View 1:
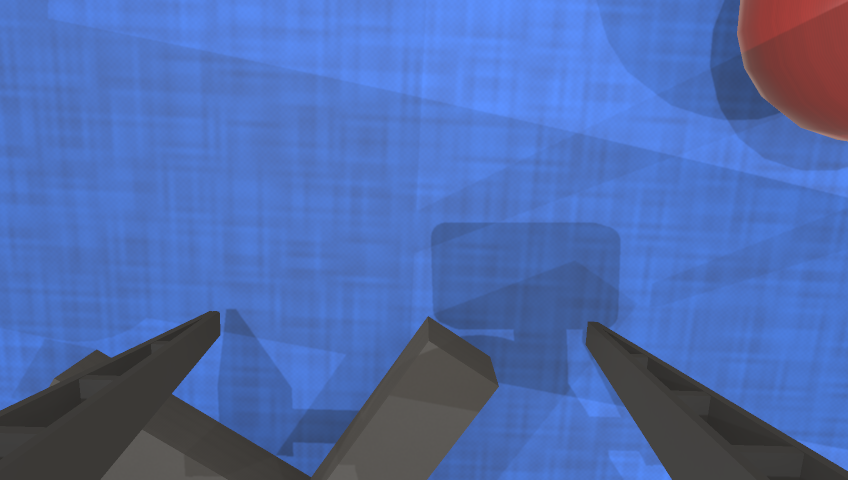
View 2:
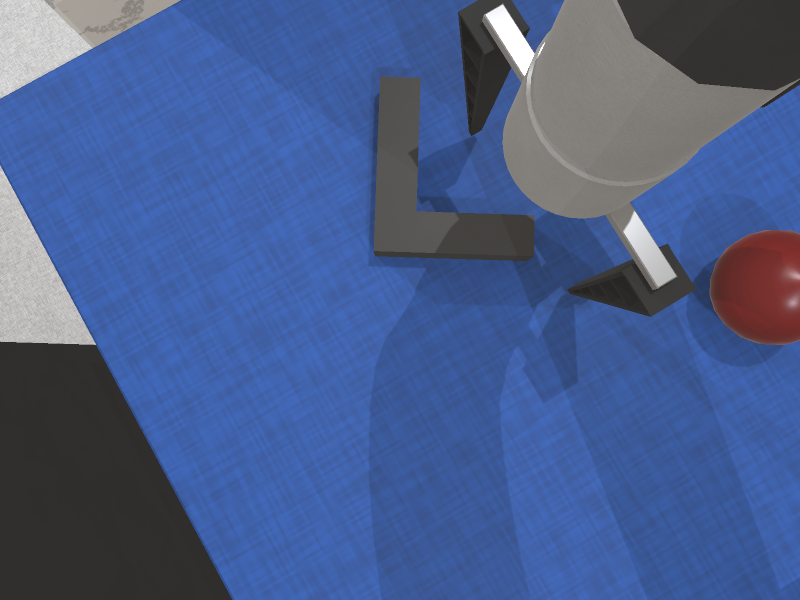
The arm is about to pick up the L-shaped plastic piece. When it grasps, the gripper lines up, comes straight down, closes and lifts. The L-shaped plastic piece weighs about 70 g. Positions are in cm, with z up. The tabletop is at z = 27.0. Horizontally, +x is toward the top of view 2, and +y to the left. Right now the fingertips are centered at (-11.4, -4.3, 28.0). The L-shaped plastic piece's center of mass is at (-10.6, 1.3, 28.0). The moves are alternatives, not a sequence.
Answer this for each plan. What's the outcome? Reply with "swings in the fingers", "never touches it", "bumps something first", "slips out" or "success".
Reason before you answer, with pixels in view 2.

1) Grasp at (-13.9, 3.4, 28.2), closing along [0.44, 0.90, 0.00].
Open fingertips: (309, 211) and (473, 291)
Their height above the table: 1.2 cm
Way in: clear.
The fingers overlap it by 0.8 cm from their tips.
They meet a corner or a slope.
That's too steep for friction to hold.
Answer: slips out

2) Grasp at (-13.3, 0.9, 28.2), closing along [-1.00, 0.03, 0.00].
Open fingertips: (431, 332) and (437, 151)
Their height above the table: 1.2 cm
Way in: clear.
The fingers overlap it by 0.8 cm from their tips.
Width at the pads: 2.3 cm
Once gripped, the pads press on it head-on.
Weight: about 70 g
Center of mass: (427, 195), 2.4 cm horizontally from the middle of where it's gripped
The pads can hold that.
Answer: success

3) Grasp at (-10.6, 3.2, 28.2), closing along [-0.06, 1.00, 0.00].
Open fingertips: (304, 201) and (485, 190)
Their height above the table: 1.2 cm
Way in: clear.
The fingers overlap it by 0.8 cm from their tips.
Width at the pads: 2.3 cm
Once gripped, the pads press on it about 5° from head-on.
Weight: about 70 g
Center of mass: (427, 195), 1.7 cm horizontally from the middle of where it's gripped
The pads can hold that.
Answer: success

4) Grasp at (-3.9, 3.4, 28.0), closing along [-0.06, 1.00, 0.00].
Open fingertips: (301, 89) and (479, 79)
Their height above the table: 1.0 cm
Way in: clear.
The fingers overlap it by 1.0 cm from their tips.
Width at the pads: 2.2 cm
Once gripped, the pads press on it head-on.
Weight: about 70 g
Center of mass: (427, 195), 6.8 cm horizontally from the middle of where it's gripped
The pads can hold that.
Answer: success

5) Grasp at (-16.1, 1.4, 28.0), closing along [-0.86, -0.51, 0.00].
Open fingertips: (378, 212) and (472, 369)
Their height above the table: 1.0 cm
Way in: a finger hits the L-shaped plastic piece at (380, 201).
Answer: bumps something first

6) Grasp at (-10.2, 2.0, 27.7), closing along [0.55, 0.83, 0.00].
Open fingertips: (339, 143) and (489, 240)
Their height above the table: 0.7 cm
Way in: a finger hits the L-shaped plastic piece at (493, 244).
Answer: bumps something first

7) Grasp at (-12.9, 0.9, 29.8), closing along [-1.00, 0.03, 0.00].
Open fingertips: (433, 325) and (438, 136)
Their height above the table: 2.8 cm
Way in: clear.
Between the pads: nothing. They close 0.8 cm short of it.
Answer: never touches it
